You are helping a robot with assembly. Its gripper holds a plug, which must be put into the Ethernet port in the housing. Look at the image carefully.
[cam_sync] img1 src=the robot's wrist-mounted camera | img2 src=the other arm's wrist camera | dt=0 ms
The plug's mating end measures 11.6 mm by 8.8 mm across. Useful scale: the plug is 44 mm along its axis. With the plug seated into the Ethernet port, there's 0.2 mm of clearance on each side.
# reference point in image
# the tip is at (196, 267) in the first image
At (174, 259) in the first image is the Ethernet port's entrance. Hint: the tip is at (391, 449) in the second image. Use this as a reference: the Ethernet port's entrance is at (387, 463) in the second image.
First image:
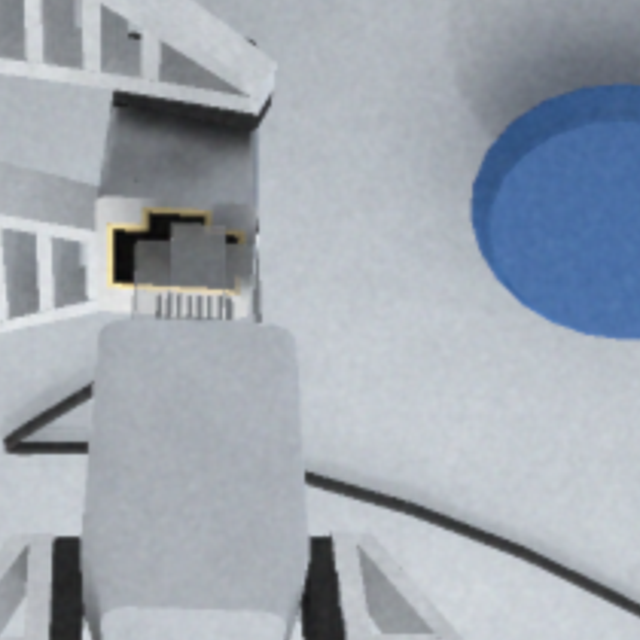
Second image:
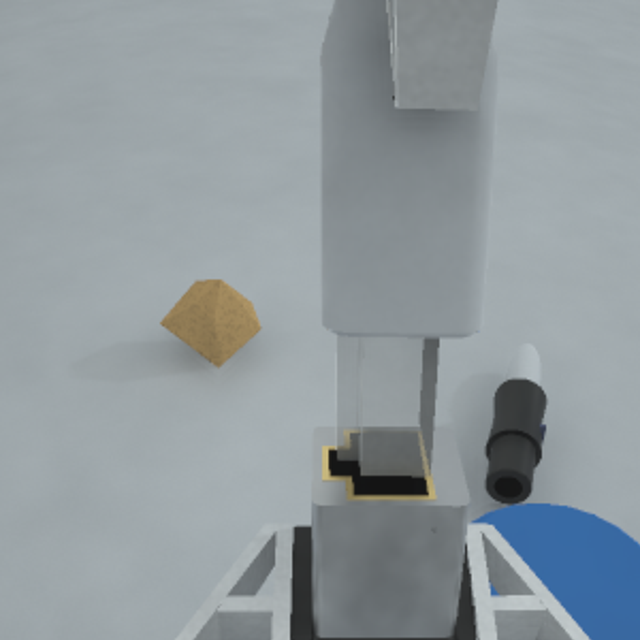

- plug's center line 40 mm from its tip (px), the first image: (192, 603)
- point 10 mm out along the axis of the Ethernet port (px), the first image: (169, 328)
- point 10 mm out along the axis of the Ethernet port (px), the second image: (391, 370)
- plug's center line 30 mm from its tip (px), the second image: (401, 147)
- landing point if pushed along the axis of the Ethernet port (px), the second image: (391, 452)
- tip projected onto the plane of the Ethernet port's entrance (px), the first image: (196, 264)
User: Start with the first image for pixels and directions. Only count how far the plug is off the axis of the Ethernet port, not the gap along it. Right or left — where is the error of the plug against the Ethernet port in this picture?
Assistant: Right
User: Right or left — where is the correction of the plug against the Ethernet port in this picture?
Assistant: Left
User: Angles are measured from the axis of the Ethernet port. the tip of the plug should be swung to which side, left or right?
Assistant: right
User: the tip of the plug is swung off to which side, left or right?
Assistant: left
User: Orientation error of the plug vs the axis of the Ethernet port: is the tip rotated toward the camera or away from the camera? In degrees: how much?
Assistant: 0 degrees
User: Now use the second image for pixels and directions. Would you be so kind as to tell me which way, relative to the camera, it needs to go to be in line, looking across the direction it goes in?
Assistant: Toward the camera
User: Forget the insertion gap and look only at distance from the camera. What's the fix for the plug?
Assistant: Move it toward the camera.
